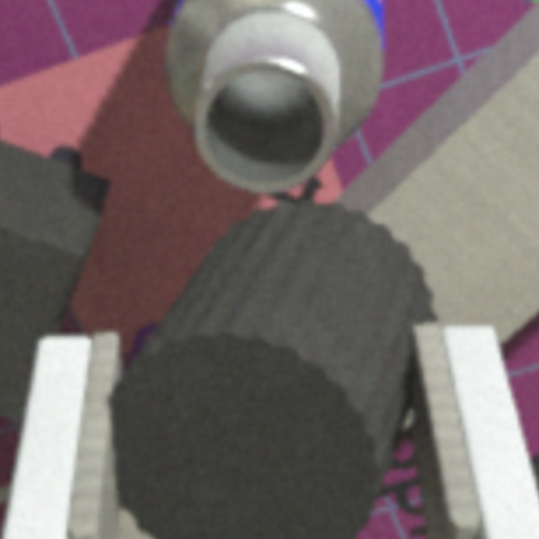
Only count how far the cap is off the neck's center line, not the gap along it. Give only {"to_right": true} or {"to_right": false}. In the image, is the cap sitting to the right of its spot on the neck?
{"to_right": true}

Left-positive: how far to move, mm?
6.1 mm

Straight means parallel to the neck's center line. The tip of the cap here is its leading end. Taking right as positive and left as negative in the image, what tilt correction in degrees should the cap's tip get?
-11.1°
